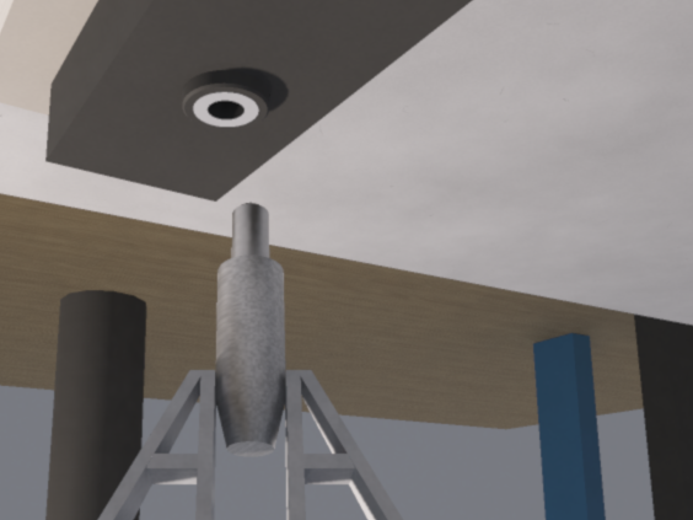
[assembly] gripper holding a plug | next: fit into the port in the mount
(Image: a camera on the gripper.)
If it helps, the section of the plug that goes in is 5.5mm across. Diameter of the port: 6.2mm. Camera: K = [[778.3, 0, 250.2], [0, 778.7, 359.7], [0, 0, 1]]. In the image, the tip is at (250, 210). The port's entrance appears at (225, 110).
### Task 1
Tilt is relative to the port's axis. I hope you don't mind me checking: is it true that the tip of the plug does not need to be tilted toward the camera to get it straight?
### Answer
No
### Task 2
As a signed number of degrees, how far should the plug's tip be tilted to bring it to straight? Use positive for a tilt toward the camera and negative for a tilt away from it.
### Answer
+13°
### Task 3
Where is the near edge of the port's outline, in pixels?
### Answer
(225, 99)
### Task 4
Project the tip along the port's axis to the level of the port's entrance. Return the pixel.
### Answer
(251, 84)
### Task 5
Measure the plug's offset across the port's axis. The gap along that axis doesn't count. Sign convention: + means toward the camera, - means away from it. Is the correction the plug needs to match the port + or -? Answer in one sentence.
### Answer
The correction is -.
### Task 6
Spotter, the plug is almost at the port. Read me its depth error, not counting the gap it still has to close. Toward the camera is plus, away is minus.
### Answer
+8 mm
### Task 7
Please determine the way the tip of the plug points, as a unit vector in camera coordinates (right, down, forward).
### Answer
[0.00, -0.91, 0.42]
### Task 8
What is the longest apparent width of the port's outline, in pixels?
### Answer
37 px
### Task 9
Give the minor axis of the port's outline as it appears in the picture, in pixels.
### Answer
20 px
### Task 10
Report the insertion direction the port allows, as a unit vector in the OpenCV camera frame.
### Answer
[0.01, -0.98, 0.22]
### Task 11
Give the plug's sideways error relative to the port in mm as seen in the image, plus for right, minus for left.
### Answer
+4 mm
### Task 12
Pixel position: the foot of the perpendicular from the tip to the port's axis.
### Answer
(223, 229)
